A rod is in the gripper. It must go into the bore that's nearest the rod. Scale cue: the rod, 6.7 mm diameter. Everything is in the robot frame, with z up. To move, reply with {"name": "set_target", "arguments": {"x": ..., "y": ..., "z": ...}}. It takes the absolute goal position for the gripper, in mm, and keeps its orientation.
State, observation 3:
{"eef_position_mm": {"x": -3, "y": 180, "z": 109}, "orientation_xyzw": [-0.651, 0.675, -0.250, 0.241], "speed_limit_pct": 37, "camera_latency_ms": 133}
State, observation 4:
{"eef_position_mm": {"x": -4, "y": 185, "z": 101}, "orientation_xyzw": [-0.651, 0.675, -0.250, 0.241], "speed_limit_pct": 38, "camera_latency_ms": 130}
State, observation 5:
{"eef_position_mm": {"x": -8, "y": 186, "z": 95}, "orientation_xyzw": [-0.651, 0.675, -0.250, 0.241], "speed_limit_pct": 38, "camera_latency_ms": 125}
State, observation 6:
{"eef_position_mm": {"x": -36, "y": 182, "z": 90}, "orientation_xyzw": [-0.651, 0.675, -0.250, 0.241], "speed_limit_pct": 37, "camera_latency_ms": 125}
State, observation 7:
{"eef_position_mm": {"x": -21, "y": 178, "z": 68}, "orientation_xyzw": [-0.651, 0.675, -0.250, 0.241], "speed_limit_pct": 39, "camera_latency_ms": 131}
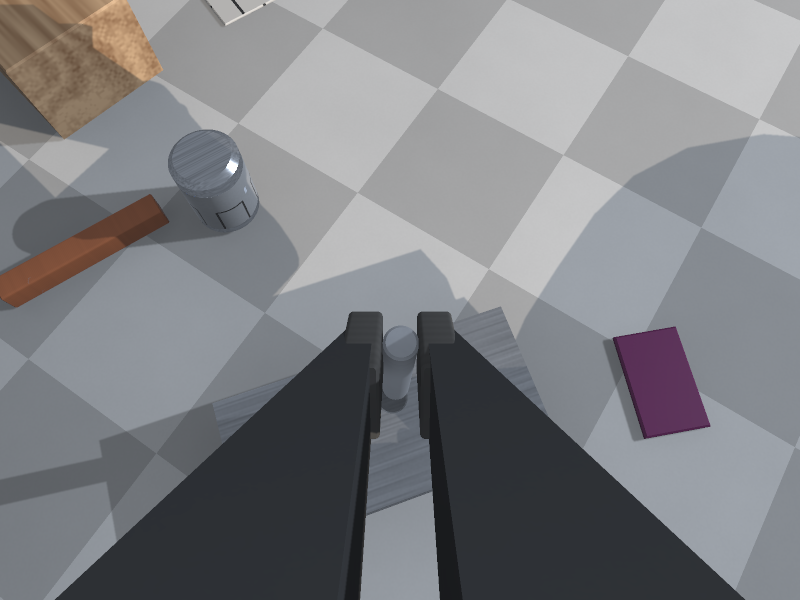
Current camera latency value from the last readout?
131 ms

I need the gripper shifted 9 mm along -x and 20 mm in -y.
{"name": "set_target", "arguments": {"x": -30, "y": 158, "z": 68}}

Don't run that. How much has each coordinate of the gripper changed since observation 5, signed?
{"x": -13, "y": -8, "z": -27}
